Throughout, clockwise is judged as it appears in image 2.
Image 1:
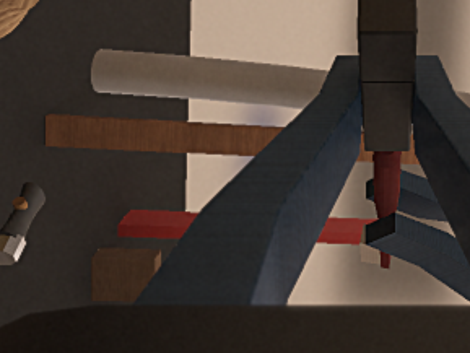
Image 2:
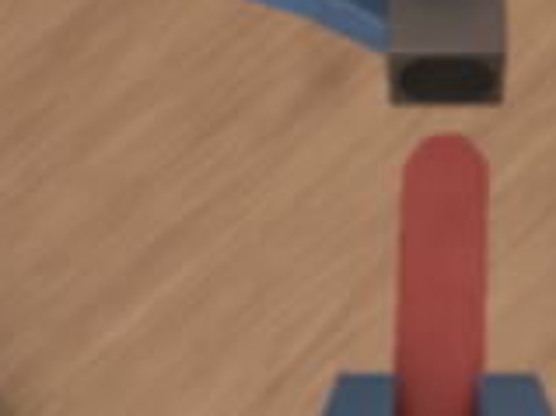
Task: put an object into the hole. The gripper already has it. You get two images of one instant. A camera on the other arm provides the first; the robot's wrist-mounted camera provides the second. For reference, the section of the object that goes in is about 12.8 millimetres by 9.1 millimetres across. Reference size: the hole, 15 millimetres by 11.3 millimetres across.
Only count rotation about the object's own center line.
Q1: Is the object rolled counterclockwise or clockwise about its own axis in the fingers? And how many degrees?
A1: 9 degrees counterclockwise
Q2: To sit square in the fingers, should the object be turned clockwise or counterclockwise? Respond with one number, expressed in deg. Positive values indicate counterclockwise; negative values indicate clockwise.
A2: -9
